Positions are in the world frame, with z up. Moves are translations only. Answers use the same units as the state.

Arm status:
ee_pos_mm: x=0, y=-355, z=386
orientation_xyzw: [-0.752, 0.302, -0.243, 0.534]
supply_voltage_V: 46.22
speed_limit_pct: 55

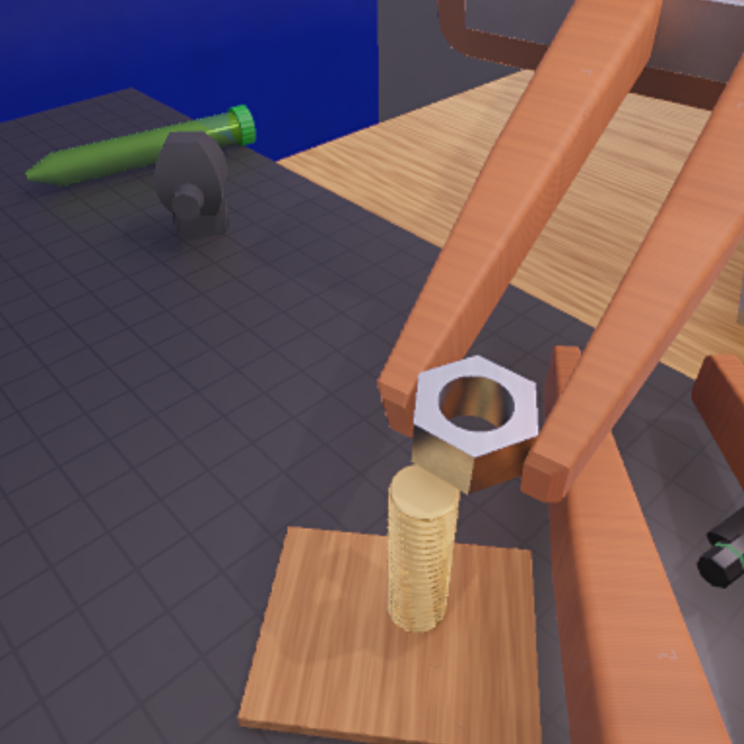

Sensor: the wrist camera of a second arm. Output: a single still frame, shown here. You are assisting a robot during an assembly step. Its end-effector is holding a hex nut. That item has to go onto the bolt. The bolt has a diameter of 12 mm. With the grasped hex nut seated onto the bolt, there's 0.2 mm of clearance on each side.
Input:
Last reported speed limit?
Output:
55%
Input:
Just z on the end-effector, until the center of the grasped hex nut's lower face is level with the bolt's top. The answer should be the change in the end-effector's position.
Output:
x=0, y=0, z=-2
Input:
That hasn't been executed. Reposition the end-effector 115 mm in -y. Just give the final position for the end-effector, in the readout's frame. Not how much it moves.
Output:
x=0, y=-470, z=386
